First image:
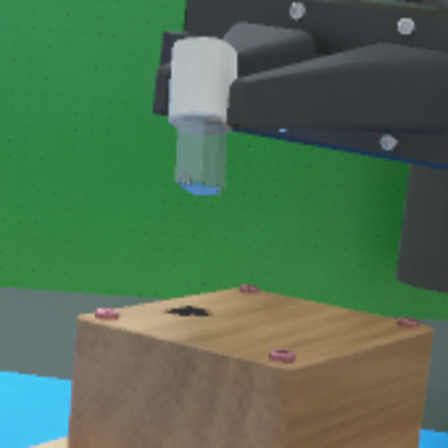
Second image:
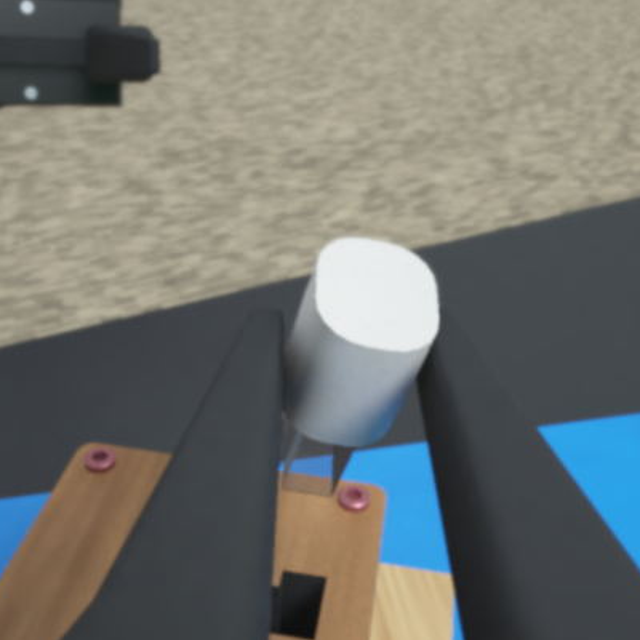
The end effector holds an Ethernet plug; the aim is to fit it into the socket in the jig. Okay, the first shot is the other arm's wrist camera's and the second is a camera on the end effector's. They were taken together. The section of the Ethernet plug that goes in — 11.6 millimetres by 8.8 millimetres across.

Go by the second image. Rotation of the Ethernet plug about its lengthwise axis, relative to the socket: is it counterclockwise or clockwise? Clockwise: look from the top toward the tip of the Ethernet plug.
Counterclockwise

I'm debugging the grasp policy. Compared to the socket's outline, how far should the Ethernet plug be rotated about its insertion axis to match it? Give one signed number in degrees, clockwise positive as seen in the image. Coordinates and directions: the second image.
10°

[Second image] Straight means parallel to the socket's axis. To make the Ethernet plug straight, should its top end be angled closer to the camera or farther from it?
It should be angled farther from the camera.

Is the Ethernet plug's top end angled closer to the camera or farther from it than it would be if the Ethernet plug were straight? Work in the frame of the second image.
It's angled closer to the camera.
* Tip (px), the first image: [198, 188]
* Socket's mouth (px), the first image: [187, 311]
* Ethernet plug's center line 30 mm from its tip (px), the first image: [204, 63]
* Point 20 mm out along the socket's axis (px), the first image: [195, 226]
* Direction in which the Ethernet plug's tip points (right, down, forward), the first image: [-0.05, 0.99, -0.15]
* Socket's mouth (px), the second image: [298, 604]
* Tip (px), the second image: [307, 456]
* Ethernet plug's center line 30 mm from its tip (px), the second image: [369, 311]
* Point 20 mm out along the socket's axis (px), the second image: [304, 504]
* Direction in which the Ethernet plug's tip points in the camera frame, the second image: [-0.23, 0.66, 0.71]
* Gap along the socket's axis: 0.0287 m
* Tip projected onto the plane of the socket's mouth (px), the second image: [298, 604]
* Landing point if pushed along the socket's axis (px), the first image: [186, 311]
